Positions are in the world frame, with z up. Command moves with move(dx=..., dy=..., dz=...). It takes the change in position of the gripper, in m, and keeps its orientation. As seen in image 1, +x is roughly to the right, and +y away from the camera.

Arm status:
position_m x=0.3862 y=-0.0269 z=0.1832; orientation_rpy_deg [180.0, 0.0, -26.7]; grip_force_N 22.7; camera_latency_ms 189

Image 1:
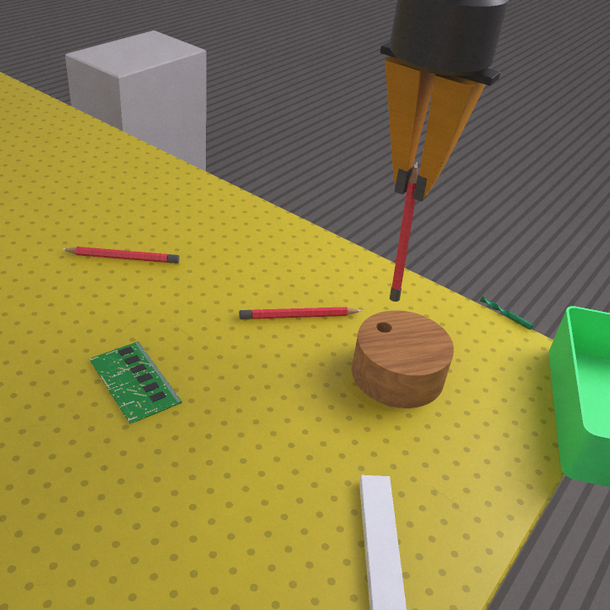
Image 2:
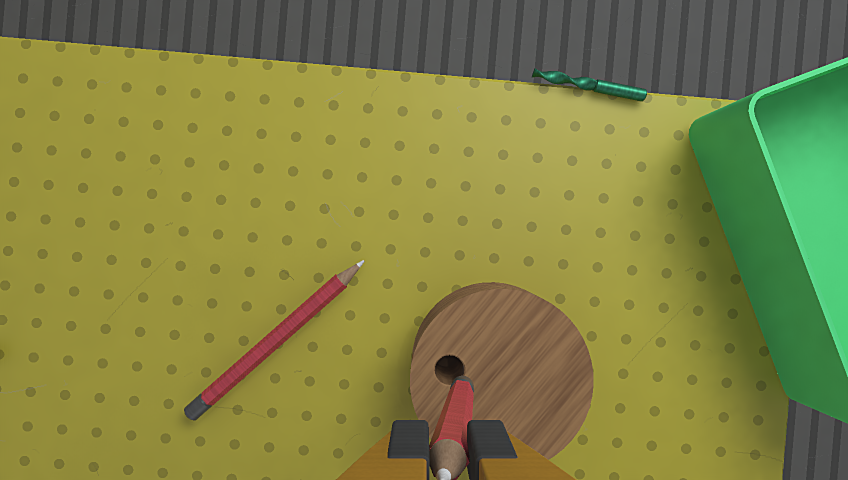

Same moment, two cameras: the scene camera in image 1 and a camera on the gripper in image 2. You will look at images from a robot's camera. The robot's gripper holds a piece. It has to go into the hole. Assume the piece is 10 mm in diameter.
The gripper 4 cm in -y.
move(dx=0.0000, dy=-0.0400, dz=0.0000)
